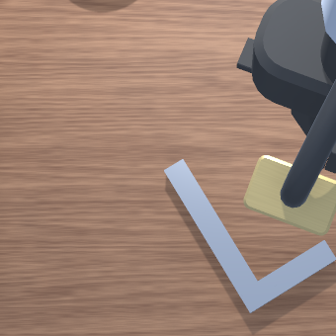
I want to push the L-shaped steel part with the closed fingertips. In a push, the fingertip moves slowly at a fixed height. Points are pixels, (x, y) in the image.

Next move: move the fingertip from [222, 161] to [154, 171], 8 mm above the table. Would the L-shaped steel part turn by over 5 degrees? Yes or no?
Yes
